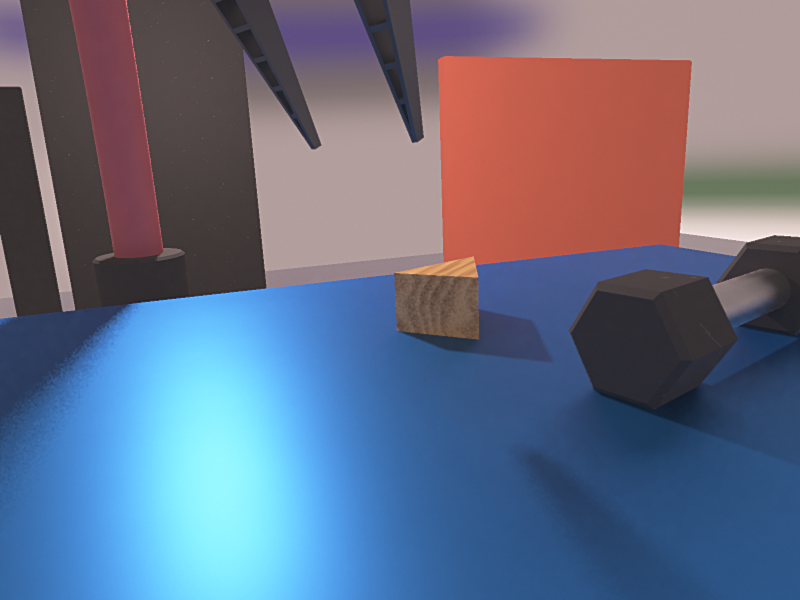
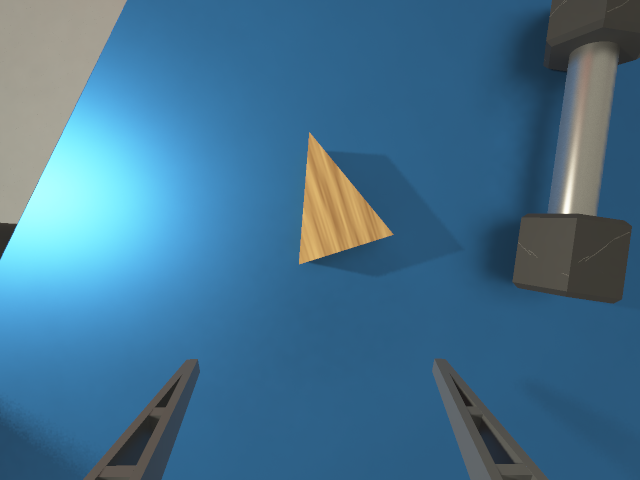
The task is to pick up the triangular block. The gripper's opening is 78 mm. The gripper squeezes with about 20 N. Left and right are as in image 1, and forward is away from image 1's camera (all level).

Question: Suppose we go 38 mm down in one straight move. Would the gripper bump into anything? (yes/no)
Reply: no
